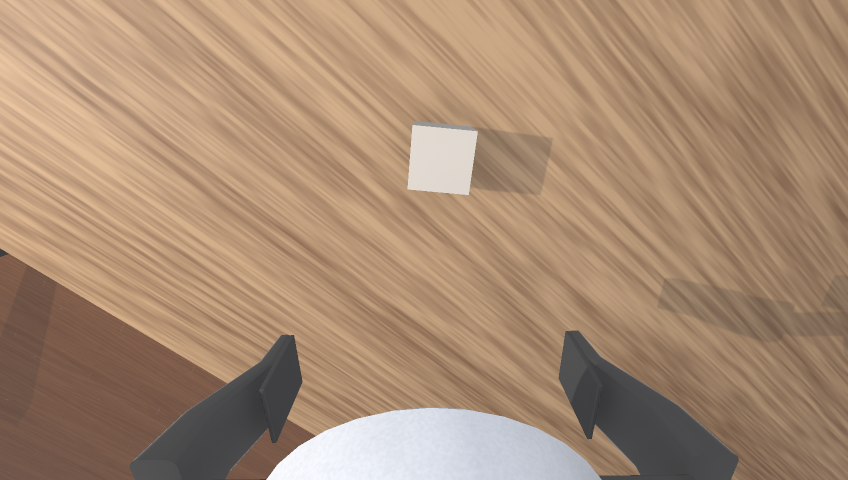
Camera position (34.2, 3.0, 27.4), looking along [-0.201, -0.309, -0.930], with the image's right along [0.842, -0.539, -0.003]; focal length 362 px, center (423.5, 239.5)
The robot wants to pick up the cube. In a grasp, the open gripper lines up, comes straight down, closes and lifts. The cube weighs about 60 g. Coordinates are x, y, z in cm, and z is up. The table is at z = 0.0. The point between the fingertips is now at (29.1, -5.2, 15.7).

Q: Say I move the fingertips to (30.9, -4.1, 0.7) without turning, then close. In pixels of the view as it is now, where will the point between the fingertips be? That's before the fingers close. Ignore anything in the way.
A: (439, 206)

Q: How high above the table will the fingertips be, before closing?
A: 0.7 cm

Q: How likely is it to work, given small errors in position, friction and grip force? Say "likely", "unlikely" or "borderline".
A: unlikely

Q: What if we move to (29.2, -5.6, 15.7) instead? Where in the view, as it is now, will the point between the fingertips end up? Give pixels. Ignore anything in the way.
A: (435, 362)

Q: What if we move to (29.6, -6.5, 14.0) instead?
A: (453, 346)
